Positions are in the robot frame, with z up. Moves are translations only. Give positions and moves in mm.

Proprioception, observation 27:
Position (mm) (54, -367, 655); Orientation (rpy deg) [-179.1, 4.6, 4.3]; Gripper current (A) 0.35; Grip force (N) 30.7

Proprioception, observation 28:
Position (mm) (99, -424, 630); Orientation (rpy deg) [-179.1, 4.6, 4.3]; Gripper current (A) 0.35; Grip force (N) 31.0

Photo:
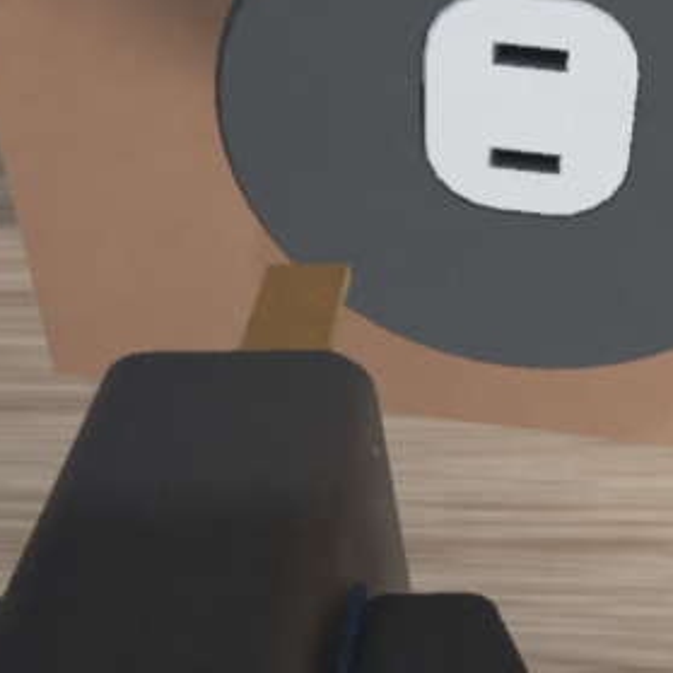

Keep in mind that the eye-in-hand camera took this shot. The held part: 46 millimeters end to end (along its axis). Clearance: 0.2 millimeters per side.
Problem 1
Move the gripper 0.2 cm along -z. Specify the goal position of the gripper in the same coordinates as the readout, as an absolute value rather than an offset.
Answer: (99, -424, 628)
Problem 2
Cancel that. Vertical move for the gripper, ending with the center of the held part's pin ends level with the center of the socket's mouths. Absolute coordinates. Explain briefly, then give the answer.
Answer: Now at (99, -424, 630)
Move by (0, 0, -30)
x: 99 + 0 = 99
y: -424 + 0 = -424
z: 630 - 30 = 600
Answer: (99, -424, 600)
